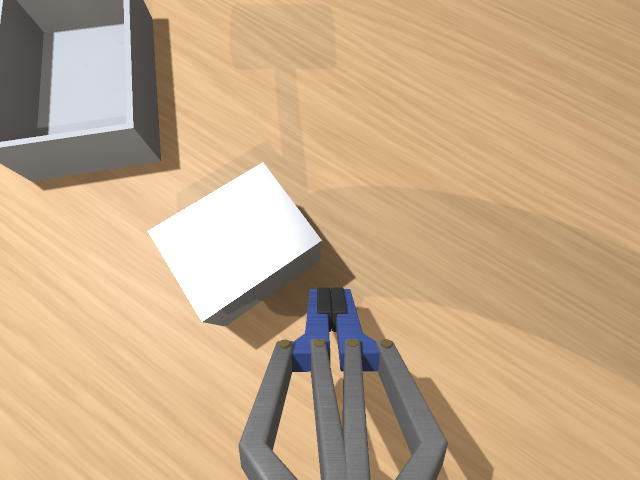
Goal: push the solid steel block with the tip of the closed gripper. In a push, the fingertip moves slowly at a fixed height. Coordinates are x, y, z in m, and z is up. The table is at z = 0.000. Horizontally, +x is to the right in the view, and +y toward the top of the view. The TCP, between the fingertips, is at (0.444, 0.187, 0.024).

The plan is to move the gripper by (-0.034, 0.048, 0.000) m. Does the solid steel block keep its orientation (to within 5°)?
No.

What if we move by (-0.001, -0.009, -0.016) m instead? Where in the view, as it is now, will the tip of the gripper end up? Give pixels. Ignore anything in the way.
(327, 314)

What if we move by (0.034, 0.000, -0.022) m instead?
(381, 301)
